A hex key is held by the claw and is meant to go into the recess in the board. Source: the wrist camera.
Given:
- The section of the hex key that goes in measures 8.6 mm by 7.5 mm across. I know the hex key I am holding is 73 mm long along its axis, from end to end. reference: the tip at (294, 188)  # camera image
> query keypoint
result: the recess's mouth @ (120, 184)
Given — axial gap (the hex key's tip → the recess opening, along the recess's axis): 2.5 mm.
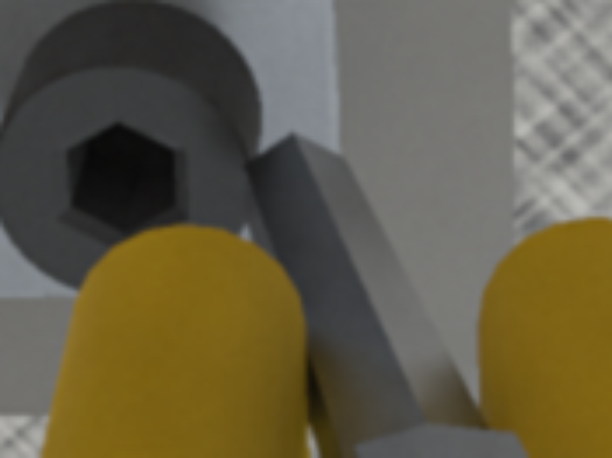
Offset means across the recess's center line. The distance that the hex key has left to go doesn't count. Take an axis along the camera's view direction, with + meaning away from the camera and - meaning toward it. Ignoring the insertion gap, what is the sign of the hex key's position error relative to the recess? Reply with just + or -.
-

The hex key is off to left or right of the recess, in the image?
Right

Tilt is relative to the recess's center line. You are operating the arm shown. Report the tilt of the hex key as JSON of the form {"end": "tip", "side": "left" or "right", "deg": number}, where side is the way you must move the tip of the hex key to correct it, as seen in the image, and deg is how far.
{"end": "tip", "side": "right", "deg": 6}

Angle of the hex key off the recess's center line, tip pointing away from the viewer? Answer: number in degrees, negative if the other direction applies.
+16

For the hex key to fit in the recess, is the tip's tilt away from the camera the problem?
Yes

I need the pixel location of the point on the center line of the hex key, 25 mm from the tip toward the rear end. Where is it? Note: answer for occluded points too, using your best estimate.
(333, 282)

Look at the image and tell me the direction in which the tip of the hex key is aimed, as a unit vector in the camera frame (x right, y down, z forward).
[-0.11, 0.00, 0.99]

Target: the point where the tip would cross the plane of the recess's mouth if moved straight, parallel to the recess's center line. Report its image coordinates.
(296, 172)

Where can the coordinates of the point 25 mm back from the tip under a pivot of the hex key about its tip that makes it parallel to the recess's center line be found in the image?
(273, 381)
